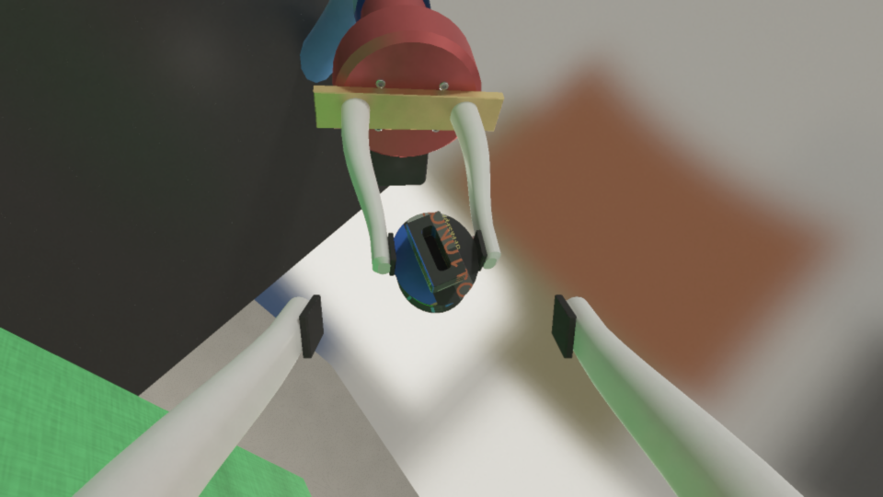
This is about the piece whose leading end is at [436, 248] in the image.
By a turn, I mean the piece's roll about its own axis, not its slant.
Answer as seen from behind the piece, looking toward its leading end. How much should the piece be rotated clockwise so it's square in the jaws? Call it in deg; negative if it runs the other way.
-18.4
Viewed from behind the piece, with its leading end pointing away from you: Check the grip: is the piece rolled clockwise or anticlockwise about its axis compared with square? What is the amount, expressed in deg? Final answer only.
18.4 degrees clockwise
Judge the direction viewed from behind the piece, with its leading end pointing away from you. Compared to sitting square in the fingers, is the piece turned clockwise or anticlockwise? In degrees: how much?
18.4 degrees clockwise
